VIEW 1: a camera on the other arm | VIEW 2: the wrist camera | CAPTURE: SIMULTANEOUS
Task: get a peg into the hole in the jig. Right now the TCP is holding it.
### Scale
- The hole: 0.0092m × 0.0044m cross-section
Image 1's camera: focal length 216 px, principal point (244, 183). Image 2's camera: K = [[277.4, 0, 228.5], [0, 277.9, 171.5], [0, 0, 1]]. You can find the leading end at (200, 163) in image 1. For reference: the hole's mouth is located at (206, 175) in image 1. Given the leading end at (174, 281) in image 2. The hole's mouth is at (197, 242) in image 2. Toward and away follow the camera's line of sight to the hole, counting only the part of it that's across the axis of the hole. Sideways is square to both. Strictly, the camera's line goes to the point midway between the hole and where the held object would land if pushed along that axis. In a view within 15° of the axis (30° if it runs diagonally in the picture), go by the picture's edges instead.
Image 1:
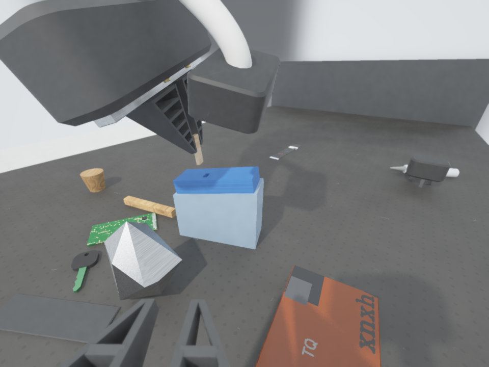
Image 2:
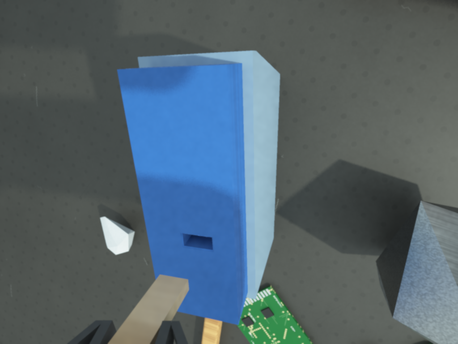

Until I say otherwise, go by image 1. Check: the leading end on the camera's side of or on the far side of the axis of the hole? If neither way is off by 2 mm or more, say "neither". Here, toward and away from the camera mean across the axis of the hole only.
Far side
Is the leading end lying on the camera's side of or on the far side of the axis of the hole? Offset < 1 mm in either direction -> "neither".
Far side
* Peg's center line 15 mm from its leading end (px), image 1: (197, 147)
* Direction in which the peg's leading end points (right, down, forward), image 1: [0.10, 0.89, 0.45]
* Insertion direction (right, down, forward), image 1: [0.15, 0.89, 0.43]
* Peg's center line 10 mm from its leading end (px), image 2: (154, 311)
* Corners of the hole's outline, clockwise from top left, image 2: (181, 234), (211, 238), (212, 250), (183, 246)
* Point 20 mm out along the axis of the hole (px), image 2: (163, 295)
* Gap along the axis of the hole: 12 mm
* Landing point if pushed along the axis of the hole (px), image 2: (191, 253)
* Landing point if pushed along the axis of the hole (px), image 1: (202, 174)
